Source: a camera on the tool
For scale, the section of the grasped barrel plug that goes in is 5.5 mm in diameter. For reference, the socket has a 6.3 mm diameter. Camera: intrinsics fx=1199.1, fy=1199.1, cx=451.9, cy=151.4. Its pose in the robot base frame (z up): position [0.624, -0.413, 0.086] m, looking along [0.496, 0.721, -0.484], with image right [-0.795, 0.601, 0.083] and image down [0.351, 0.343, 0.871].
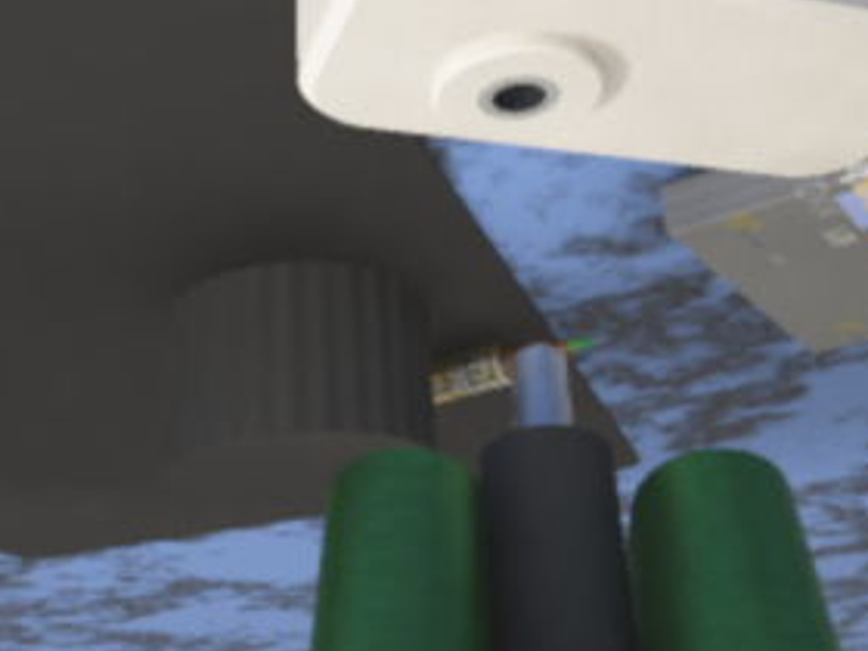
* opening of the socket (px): [518, 97]
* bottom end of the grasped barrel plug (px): [537, 355]
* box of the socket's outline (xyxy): [491, 83, 546, 112]
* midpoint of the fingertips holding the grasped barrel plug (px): [555, 523]
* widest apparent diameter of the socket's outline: 55 px
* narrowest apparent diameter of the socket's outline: 28 px
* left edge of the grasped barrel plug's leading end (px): [517, 356]
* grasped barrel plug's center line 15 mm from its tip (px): [549, 498]
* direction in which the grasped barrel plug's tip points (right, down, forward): [-0.03, -0.74, 0.67]
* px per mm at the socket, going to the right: 8.8
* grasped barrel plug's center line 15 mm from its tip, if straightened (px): [556, 510]
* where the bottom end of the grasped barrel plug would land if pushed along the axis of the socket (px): [503, 79]
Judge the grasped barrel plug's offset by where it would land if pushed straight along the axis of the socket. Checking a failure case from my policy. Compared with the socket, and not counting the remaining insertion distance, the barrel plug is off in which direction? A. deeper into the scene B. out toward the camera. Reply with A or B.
B
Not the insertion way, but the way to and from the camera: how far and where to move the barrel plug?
4.2 mm farther from the camera
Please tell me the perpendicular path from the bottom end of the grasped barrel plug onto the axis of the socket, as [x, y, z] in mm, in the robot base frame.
[0.9, 4.4, 0.0]
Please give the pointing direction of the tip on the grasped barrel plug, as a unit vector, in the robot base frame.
[0.09, 0.21, -0.97]
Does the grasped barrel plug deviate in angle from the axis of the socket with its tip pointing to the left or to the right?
right
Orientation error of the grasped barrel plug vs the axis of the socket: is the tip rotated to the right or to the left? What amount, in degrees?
1.7 degrees right
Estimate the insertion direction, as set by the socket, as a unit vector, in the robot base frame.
[0.00, 0.00, -1.00]
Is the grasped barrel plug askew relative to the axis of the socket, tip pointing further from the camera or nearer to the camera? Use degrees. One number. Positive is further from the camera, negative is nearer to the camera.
13.3
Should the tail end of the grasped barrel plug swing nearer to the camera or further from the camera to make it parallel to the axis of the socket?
further
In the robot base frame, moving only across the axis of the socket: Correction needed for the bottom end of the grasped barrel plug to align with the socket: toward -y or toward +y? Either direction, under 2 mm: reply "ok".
+y
